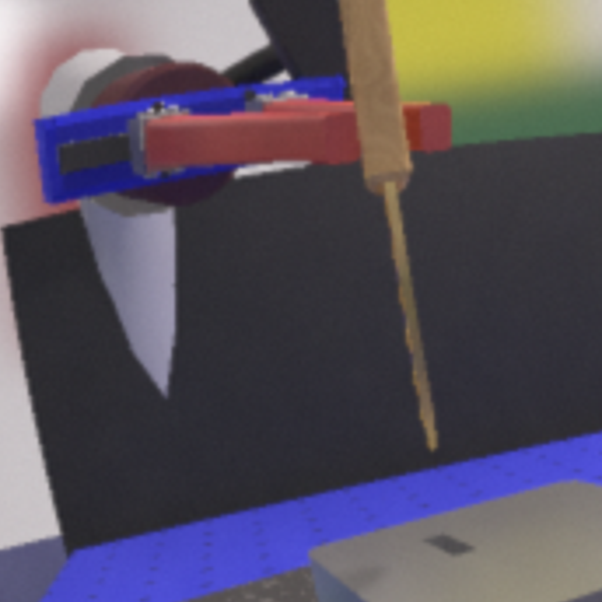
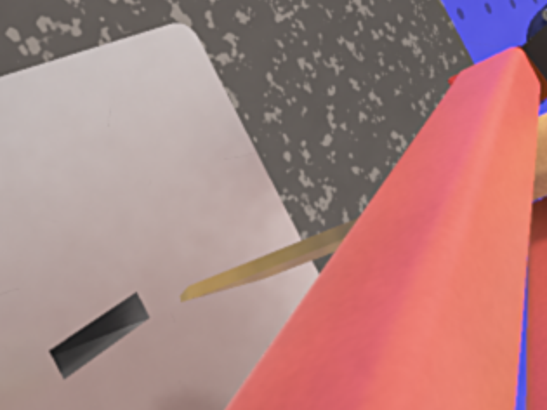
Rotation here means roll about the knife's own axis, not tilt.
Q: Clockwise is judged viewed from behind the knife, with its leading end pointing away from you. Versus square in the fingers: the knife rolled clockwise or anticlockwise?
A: Clockwise
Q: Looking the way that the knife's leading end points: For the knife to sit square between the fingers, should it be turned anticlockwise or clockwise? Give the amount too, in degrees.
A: 27.1° anticlockwise
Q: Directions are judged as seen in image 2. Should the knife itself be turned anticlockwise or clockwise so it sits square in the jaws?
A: Anticlockwise
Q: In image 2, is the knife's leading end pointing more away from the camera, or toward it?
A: Away
